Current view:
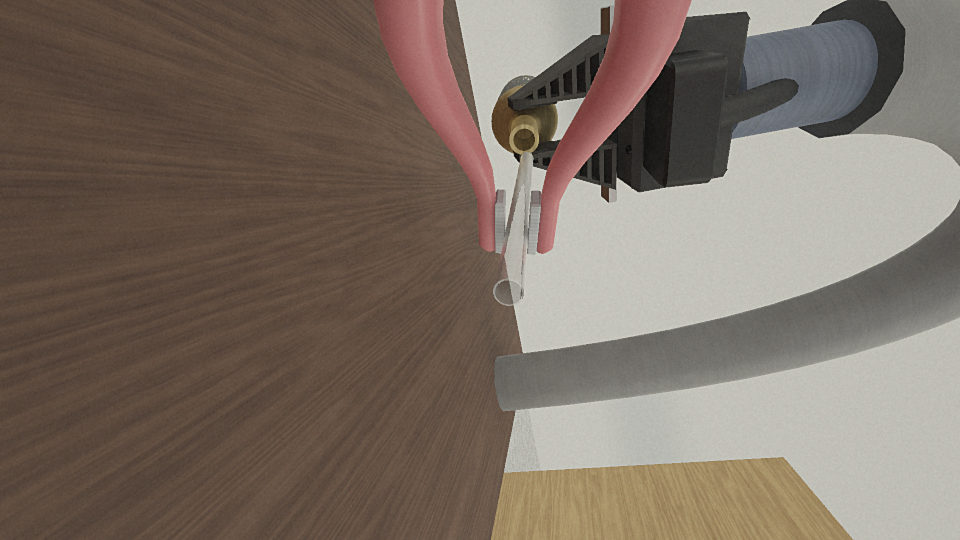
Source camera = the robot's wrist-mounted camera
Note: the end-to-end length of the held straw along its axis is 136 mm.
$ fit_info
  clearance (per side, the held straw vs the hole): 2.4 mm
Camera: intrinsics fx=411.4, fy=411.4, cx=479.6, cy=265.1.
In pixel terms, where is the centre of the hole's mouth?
(524, 139)

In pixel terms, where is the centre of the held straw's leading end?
(526, 158)

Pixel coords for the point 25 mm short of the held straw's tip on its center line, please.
(525, 169)

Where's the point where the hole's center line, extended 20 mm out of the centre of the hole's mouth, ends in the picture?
(523, 148)

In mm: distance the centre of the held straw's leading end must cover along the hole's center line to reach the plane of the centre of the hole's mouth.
Unclear when looking along the axis: about 0 to 21 mm. A side view would help.

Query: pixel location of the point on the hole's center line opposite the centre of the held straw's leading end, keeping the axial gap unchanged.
(524, 144)

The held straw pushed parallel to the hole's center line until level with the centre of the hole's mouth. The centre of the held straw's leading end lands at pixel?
(526, 153)

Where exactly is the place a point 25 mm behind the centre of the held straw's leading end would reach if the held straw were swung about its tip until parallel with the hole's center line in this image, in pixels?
(527, 172)

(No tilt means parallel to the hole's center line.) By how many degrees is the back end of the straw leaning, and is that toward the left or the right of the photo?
2°, toward the left.

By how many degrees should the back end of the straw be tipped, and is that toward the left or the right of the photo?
2°, toward the right.

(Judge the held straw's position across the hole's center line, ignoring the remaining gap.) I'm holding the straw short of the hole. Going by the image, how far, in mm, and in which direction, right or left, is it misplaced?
2 mm, right

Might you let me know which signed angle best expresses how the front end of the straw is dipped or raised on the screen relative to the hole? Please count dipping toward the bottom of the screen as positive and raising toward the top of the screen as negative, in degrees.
+3°

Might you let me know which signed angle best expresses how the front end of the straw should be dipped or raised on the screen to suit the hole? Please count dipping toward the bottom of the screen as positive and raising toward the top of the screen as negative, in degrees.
-3°

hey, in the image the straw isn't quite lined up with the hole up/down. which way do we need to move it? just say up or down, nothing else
up
